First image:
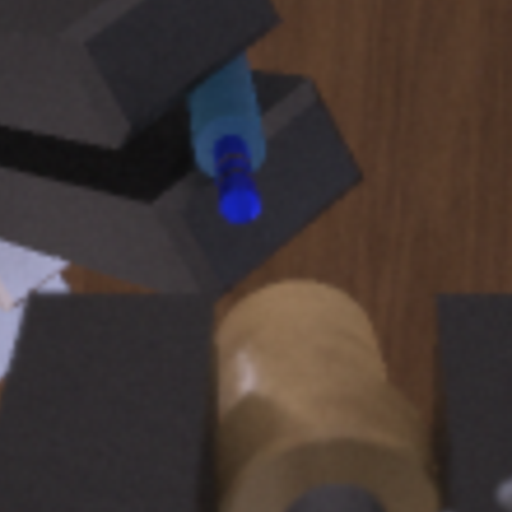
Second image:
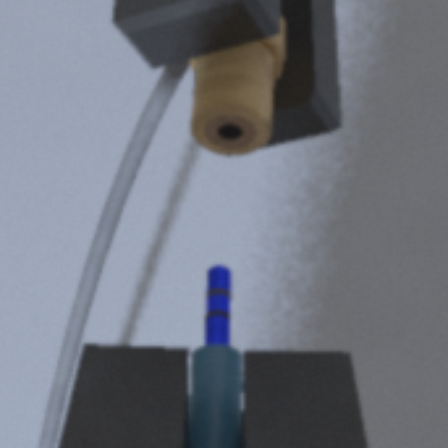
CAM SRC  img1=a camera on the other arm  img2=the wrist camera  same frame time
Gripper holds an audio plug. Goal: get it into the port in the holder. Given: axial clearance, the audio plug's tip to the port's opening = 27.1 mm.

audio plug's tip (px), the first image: (240, 208)
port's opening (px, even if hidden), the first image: (293, 350)
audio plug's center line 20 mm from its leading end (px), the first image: (226, 125)
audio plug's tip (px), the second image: (219, 269)
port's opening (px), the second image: (230, 132)
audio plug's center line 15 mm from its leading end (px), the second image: (216, 363)
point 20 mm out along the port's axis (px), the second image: (221, 236)
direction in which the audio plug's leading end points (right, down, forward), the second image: [0.01, -0.80, 0.60]
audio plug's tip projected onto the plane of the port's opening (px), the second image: (231, 123)
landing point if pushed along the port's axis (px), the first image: (271, 361)

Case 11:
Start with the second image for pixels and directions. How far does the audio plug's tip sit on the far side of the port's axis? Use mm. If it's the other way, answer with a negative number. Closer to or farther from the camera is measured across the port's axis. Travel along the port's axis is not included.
-2.0

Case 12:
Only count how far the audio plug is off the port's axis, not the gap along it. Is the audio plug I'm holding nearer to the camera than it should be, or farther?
It's nearer than it should be.

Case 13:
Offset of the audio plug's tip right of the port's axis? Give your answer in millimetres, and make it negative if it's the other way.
0.0

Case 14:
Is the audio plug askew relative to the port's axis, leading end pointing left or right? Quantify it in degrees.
2° left
